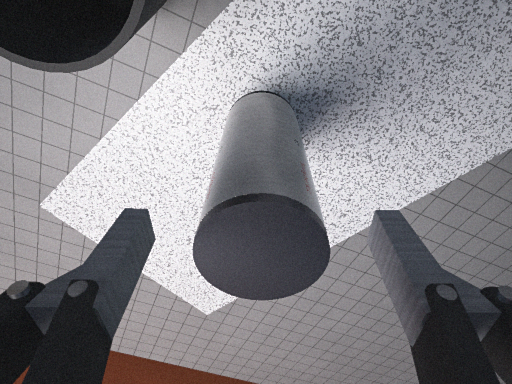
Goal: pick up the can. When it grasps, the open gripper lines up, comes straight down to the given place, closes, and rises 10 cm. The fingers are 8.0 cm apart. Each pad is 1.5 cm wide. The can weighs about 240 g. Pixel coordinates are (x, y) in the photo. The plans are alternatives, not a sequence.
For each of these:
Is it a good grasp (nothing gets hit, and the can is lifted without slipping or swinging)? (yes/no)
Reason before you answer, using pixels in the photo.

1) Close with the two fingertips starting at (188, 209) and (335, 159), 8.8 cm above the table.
Way in: clear.
The fingers overlap it by 4.6 cm from their tips.
Width at the pads: 5.3 cm
Once gripped, the pads press on it head-on.
Weight: about 240 g
Center of mass: (261, 170), 0.4 cm horizontally from the middle of where it's gripped
The pads can hold that.
Answer: yes

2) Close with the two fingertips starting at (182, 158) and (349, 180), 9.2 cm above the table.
Way in: clear.
The fingers overlap it by 4.2 cm from their tips.
Width at the pads: 5.1 cm
Once gripped, the pads press on it about 15° from head-on.
Weight: about 240 g
Center of mass: (261, 170), 1.5 cm horizontally from the middle of where it's gripped
The pads can hold that.
Answer: yes

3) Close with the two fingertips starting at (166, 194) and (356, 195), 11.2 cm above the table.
Way in: clear.
The fingers overlap it by 2.2 cm from their tips.
Width at the pads: 5.0 cm
Once gripped, the pads press on it about 15° from head-on.
Weight: about 240 g
Center of mass: (261, 170), 1.4 cm horizontally from the middle of where it's gripped
The pads can hold that.
Answer: yes

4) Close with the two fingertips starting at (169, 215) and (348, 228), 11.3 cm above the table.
Way in: clear.
The fingers overlap it by 2.1 cm from their tips.
Width at the pads: 5.2 cm
Once gripped, the pads press on it head-on.
Weight: about 240 g
Center of mass: (261, 170), 0.0 cm horizontally from the middle of where it's gripped
The pads can hold that.
Answer: yes

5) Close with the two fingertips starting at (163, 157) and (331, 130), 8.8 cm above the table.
Way in: clear.
The fingers overlap it by 4.6 cm from their tips.
They only catch its edge, so the first finger pushes it aside.
Answer: no
